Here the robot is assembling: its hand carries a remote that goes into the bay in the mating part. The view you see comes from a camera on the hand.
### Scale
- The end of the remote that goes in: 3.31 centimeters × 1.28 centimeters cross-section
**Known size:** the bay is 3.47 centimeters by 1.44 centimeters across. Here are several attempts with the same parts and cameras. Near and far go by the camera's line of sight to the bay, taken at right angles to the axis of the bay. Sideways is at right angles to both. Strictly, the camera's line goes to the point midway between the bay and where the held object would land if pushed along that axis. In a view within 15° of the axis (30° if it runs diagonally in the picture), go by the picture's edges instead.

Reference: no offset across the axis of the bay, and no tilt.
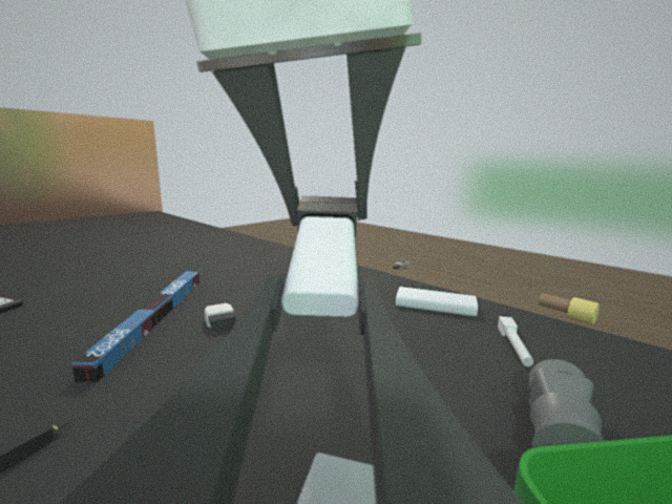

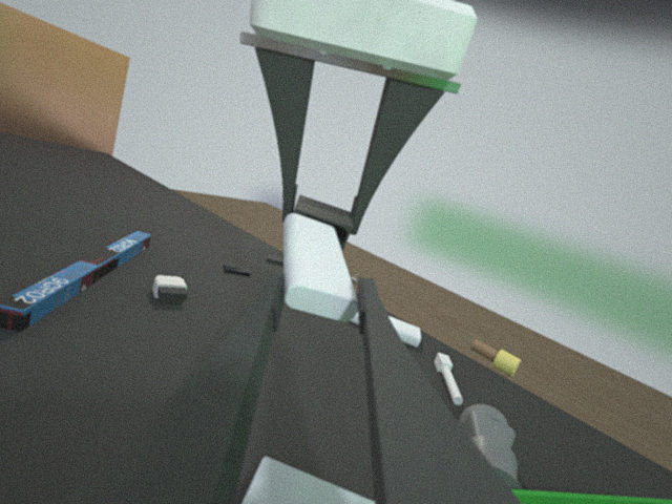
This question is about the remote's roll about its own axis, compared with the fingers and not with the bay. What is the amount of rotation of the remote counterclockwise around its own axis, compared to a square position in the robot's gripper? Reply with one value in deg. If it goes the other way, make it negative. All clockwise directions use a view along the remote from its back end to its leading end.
-22
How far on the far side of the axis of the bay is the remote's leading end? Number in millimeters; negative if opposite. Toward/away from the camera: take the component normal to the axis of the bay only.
-2.1
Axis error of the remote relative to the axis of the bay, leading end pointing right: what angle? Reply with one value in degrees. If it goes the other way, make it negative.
-7
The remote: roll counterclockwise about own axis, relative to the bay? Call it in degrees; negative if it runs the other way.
-4
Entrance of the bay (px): (320, 230)
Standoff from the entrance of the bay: 3.4 mm

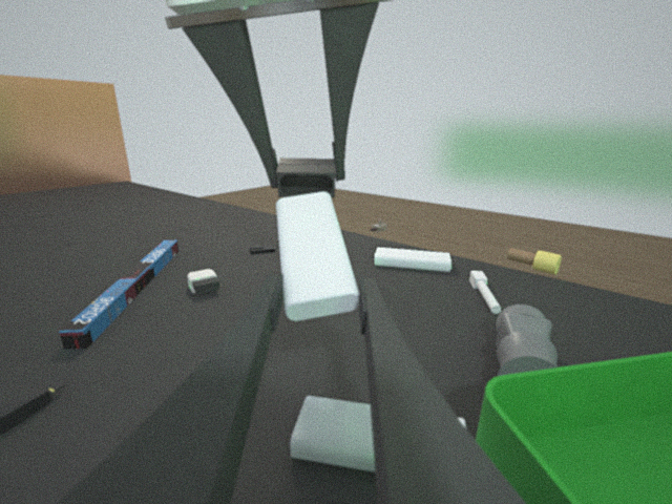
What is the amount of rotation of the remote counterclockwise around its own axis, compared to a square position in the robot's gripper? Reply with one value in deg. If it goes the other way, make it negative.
6
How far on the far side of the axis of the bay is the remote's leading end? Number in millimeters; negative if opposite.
1.8
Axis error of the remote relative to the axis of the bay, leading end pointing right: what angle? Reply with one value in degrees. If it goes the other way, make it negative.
-7
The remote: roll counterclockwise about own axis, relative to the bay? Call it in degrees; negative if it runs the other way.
7
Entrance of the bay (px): (306, 185)
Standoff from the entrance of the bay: 24.2 mm

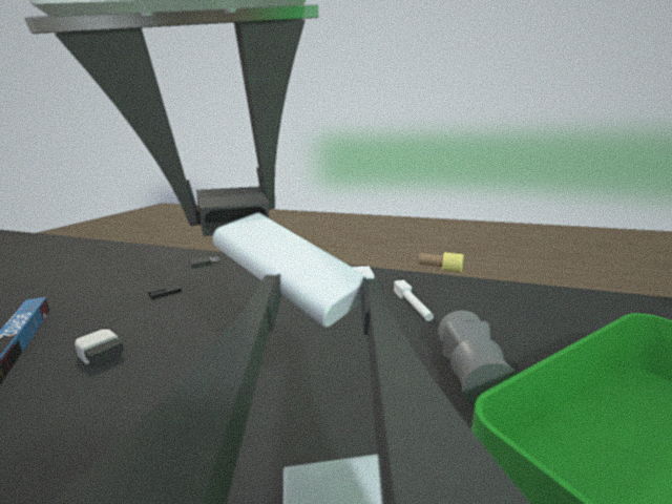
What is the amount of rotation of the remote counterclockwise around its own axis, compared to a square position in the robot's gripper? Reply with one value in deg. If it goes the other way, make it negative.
-4
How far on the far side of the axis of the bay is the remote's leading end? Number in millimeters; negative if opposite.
3.0
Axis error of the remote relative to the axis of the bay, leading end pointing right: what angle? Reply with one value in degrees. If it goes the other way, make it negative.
-24
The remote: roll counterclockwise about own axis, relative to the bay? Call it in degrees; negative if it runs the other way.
3
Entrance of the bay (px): (236, 219)
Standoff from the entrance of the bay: 7.1 mm

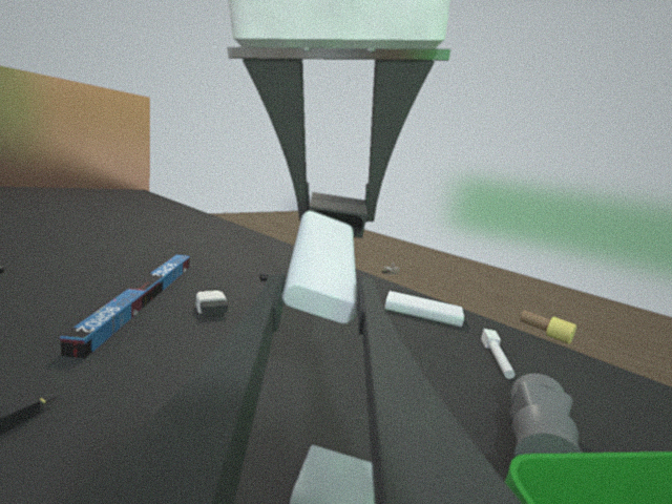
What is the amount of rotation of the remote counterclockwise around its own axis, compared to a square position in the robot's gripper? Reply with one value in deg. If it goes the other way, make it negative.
-20
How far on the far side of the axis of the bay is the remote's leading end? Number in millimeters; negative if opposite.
-0.5
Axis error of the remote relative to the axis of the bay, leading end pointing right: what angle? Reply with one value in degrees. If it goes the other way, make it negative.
0
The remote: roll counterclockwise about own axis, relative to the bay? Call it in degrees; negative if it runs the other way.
-13
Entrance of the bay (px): (336, 222)
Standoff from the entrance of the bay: 8.6 mm

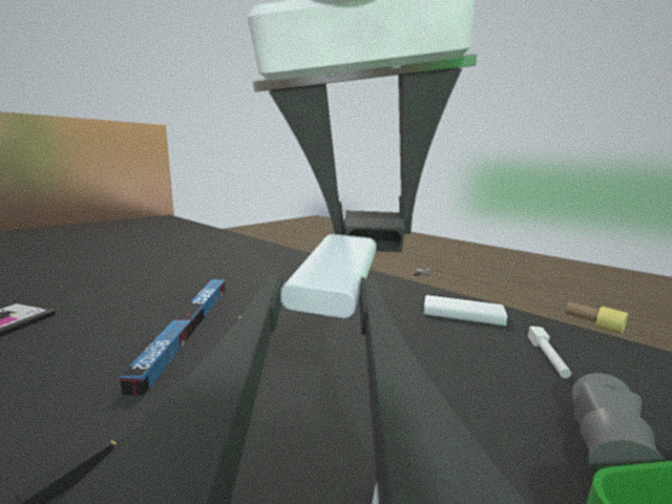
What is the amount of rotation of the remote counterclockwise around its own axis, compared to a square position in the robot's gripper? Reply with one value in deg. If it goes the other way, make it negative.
-1
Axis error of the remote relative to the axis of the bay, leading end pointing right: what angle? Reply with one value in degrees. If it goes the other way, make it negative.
10
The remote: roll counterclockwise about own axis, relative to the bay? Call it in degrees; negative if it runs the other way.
0
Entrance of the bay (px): (374, 239)
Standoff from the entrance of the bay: 5.5 mm

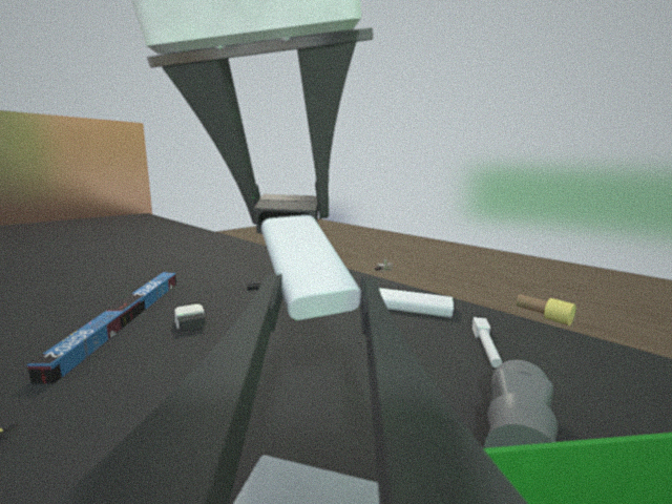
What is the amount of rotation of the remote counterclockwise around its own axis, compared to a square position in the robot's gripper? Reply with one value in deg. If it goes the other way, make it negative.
0
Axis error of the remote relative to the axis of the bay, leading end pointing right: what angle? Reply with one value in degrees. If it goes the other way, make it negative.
-18
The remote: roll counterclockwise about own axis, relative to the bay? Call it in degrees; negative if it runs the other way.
0
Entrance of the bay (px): (285, 222)
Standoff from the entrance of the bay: 5.3 mm

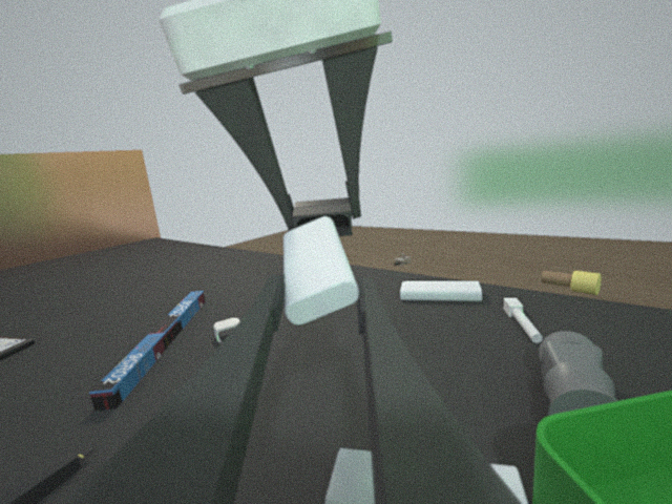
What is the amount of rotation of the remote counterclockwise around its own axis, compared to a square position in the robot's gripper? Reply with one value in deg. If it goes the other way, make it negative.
23
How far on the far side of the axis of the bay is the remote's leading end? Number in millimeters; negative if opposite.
1.3
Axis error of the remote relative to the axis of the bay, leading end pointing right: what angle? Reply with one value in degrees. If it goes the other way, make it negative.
-6
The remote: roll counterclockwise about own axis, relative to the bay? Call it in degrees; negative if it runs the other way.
17
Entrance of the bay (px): (323, 225)
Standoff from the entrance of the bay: 9.1 mm
